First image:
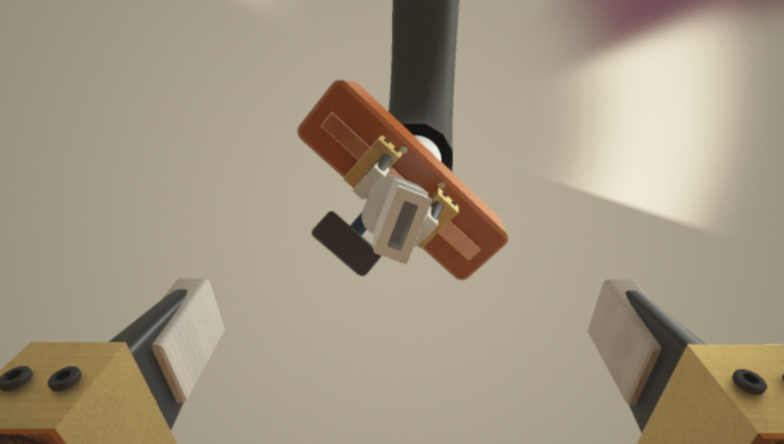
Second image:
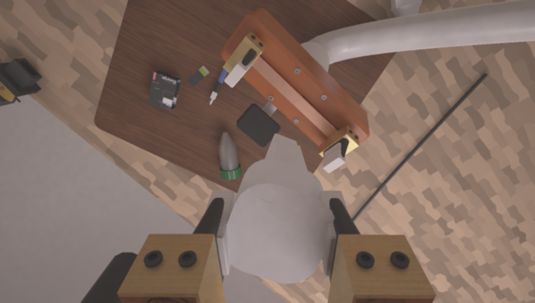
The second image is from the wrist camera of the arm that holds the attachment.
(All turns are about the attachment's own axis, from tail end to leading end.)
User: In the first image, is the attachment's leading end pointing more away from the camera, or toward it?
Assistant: Toward

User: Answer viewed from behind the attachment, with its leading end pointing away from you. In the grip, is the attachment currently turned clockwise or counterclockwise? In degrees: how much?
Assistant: Clockwise, 21°

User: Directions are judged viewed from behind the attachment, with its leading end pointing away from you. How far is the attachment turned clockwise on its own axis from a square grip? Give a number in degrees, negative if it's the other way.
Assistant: 21
